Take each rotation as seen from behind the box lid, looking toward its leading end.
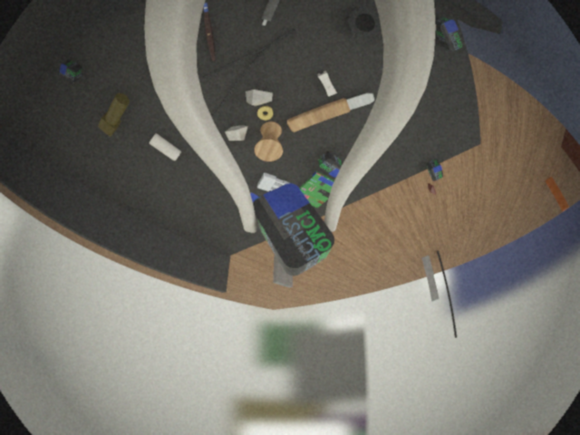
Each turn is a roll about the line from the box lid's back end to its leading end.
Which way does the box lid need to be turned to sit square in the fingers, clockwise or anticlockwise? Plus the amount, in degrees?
31.1° clockwise
